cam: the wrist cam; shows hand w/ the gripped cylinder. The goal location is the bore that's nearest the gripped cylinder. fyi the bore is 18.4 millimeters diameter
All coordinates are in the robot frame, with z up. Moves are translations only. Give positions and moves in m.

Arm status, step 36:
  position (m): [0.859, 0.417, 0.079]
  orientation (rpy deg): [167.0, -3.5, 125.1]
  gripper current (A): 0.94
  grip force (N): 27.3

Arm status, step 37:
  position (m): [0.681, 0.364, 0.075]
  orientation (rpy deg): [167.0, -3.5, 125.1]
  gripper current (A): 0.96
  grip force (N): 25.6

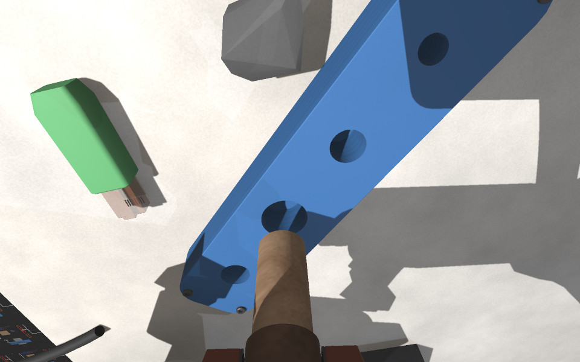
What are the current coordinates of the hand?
[0.681, 0.364, 0.075]

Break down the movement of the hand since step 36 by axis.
[-0.178, -0.053, -0.004]

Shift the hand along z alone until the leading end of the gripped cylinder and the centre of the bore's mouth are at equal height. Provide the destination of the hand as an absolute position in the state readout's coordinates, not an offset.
[0.681, 0.364, 0.060]
